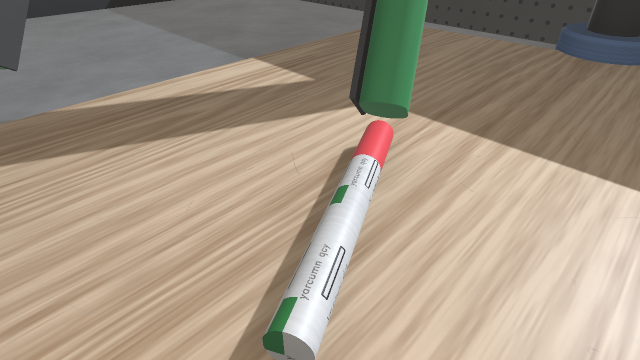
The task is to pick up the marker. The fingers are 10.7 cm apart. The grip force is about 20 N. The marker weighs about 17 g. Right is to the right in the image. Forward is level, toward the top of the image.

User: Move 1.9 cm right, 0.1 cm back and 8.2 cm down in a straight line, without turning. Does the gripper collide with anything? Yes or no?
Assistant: Yes
